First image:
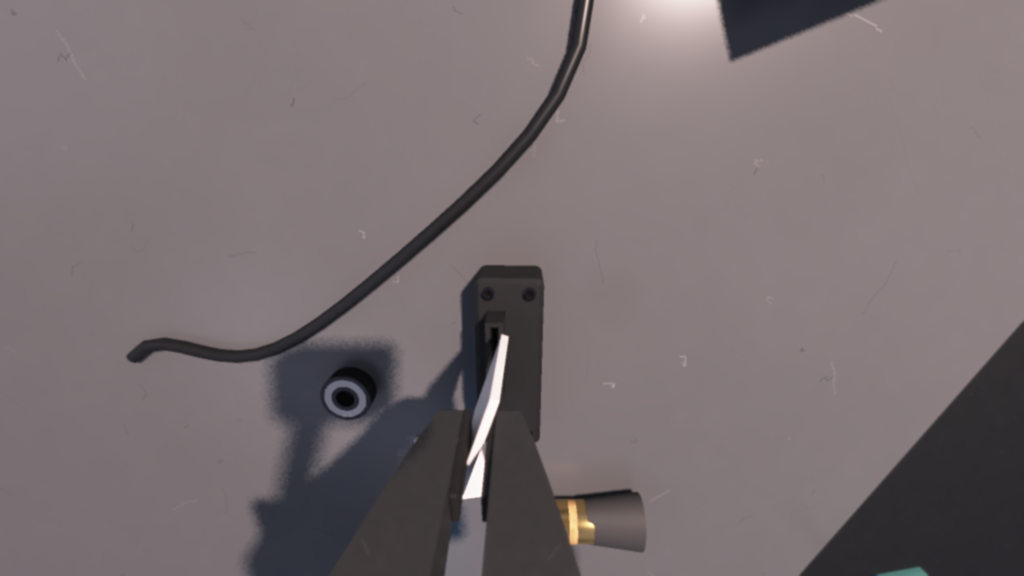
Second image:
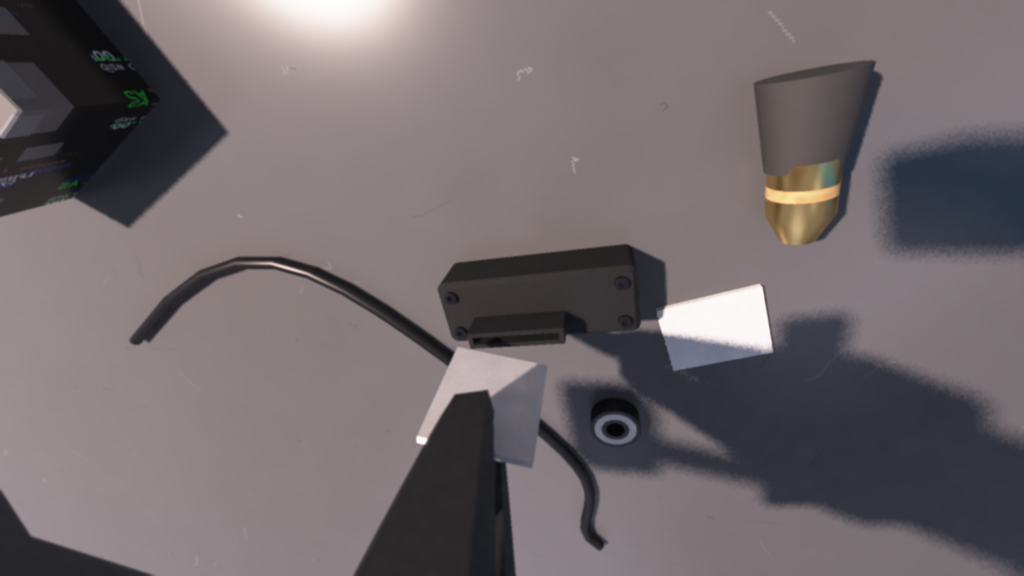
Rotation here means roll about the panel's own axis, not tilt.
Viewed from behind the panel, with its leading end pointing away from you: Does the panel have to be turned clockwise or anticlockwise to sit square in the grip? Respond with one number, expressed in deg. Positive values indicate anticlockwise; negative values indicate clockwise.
18
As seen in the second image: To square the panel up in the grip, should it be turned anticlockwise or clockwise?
anticlockwise
